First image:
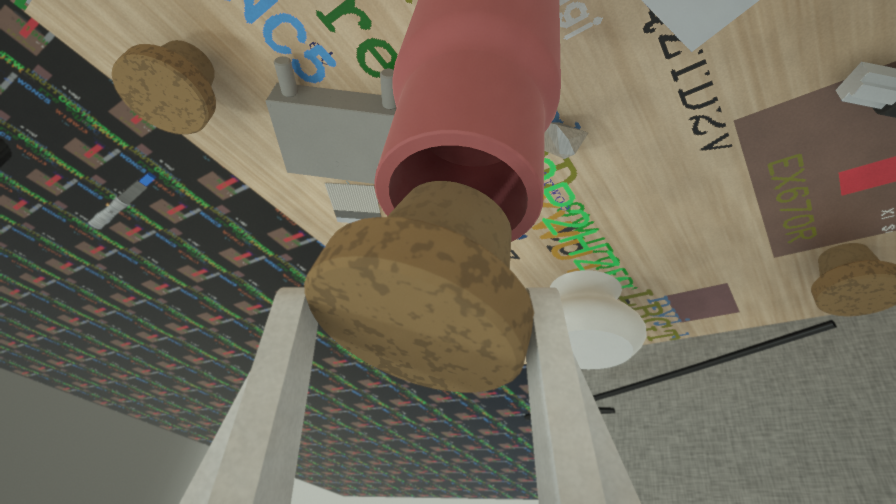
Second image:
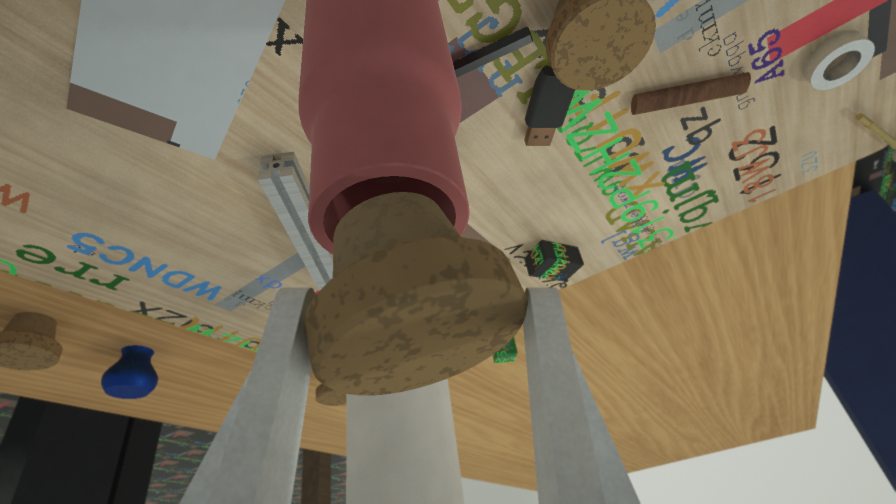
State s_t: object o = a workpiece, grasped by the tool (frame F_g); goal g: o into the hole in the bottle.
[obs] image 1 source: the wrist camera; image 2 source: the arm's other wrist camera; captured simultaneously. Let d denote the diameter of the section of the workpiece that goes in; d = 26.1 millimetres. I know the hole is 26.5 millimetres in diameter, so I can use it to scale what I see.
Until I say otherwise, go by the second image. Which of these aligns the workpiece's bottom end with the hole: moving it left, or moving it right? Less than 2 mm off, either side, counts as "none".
none
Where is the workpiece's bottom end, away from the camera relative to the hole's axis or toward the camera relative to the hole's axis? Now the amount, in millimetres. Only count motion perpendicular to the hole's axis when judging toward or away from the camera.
2.4 mm toward
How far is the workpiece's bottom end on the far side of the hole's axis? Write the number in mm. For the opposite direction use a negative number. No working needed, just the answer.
-2.4
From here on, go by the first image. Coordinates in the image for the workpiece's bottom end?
[456, 224]
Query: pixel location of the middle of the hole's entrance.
[457, 200]
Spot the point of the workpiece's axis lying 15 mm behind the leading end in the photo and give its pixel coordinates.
[429, 286]
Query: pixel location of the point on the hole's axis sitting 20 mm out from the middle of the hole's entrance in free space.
[442, 287]
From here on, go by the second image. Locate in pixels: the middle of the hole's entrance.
[391, 223]
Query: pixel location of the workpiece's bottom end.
[389, 231]
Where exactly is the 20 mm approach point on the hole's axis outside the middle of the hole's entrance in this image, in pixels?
[398, 310]
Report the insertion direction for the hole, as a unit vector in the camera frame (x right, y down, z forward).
[-0.13, -0.80, 0.58]
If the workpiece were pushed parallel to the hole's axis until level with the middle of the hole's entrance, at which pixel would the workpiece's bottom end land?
[388, 215]
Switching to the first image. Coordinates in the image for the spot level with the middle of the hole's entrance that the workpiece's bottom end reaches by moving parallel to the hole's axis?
[458, 209]
